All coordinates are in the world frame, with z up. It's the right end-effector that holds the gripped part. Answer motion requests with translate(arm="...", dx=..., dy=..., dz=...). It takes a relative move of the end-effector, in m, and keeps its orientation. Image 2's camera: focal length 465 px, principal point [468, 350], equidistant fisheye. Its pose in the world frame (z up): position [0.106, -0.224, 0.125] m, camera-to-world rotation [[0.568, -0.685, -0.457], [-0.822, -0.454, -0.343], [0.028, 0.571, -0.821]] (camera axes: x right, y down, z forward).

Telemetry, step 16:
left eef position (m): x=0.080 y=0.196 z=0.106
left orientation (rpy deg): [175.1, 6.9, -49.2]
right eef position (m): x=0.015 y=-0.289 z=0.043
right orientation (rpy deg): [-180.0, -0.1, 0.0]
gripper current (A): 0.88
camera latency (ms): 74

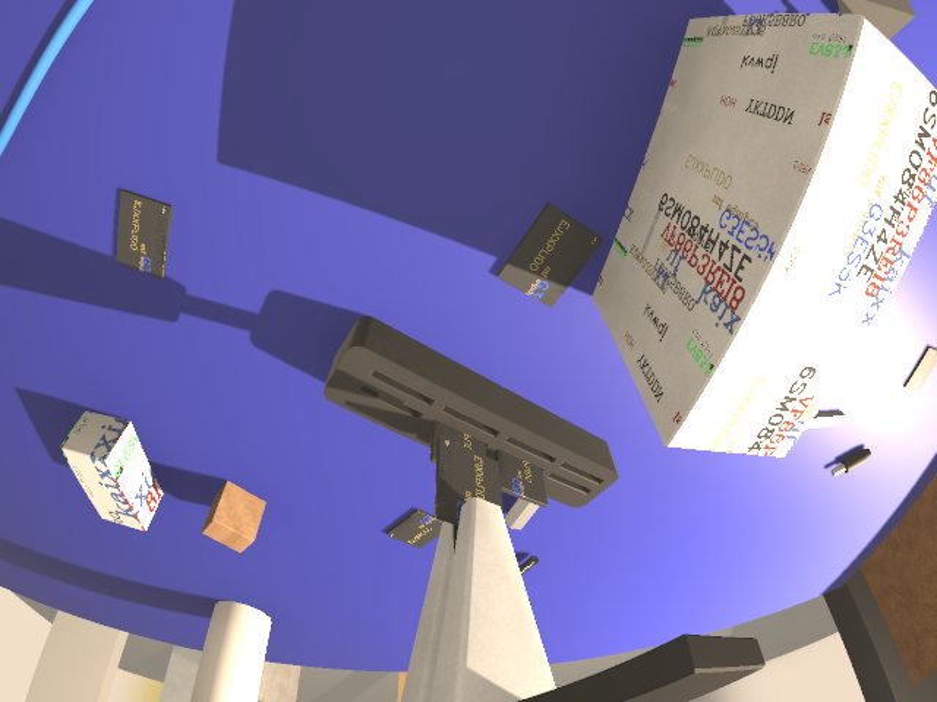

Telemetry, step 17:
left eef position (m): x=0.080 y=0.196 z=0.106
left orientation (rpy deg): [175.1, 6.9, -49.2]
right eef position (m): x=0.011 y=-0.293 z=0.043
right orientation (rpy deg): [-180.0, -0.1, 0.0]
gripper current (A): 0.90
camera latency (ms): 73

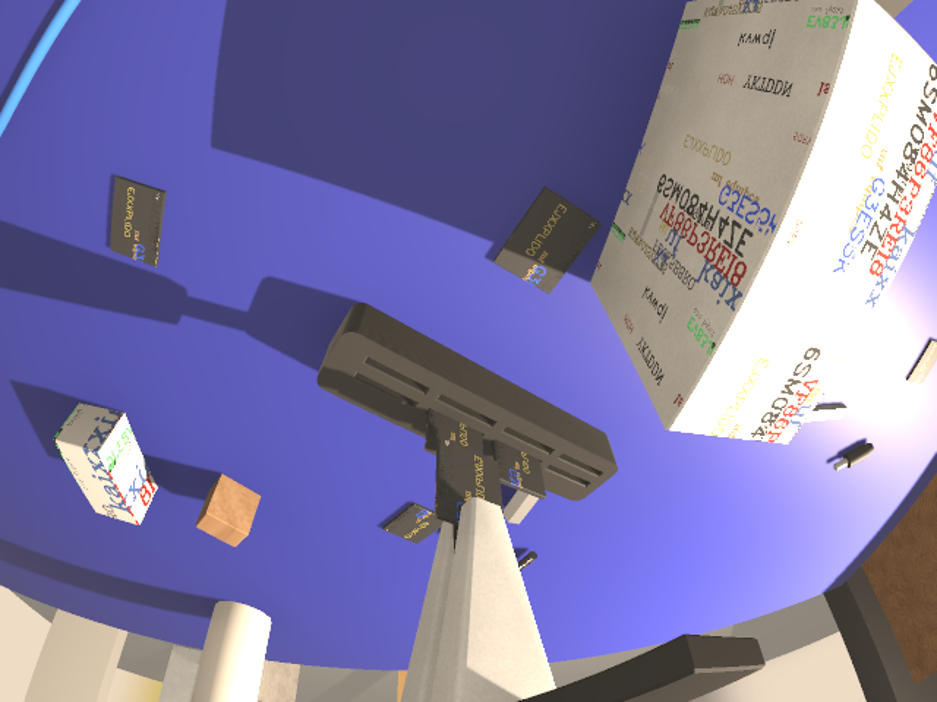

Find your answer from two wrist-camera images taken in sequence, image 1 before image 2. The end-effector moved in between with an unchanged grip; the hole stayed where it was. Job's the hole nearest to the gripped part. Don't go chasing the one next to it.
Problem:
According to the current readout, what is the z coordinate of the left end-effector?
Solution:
0.106
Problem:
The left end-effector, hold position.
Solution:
translate(arm="left", dx=0.000, dy=0.000, dz=0.000)
